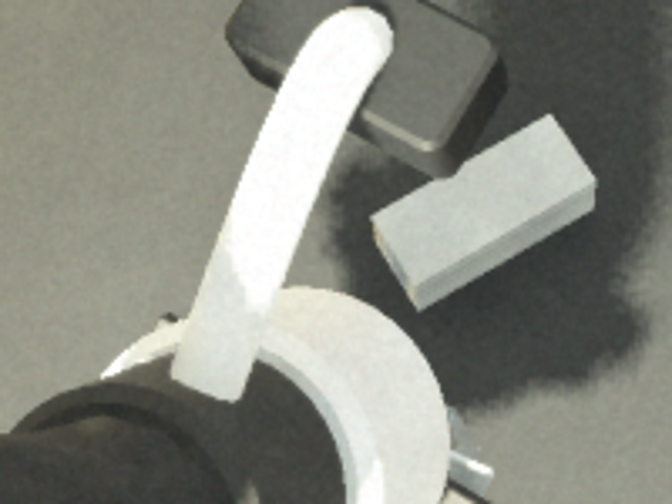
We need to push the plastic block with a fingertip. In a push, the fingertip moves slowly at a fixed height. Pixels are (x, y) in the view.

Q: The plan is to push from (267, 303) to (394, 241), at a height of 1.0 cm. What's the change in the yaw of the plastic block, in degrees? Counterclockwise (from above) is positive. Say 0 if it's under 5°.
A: 0
